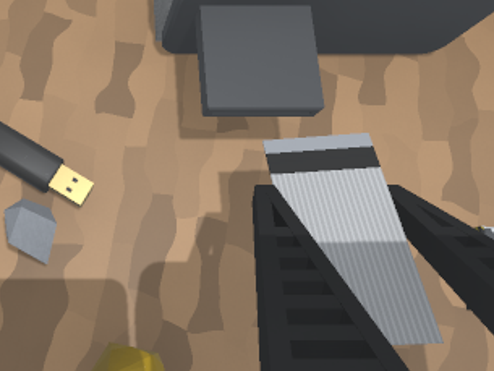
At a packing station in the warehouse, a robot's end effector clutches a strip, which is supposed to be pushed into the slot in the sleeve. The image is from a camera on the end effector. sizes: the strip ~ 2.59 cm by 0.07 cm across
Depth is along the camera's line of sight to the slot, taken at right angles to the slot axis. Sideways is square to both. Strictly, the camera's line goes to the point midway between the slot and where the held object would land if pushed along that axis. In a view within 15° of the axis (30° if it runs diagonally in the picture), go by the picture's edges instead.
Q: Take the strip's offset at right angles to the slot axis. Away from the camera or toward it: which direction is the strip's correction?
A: Away from the camera.

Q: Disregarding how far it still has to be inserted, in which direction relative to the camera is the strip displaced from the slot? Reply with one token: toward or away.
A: toward

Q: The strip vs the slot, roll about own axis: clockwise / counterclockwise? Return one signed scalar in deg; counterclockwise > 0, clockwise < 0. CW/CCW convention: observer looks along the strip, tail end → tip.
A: +7

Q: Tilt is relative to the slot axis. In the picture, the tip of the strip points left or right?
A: left

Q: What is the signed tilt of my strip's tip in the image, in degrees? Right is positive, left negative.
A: -6°

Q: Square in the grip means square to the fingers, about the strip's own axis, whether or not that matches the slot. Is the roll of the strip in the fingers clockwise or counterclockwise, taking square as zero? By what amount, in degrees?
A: Counterclockwise, 7 degrees

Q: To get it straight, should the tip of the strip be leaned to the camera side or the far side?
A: Lean it 15° to the camera side.

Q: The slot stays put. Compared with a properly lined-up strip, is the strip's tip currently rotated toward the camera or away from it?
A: The tip is rotated 15° away from the camera.

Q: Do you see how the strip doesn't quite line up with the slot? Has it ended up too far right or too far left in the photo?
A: It's ended up too far right.

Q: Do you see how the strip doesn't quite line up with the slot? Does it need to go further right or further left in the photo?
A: It needs to go further left.
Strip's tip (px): (314, 137)
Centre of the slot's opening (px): (262, 112)
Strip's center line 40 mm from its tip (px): (360, 291)
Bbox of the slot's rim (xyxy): [213, 111, 311, 113]
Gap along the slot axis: 10.8 mm
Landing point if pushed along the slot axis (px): (309, 97)
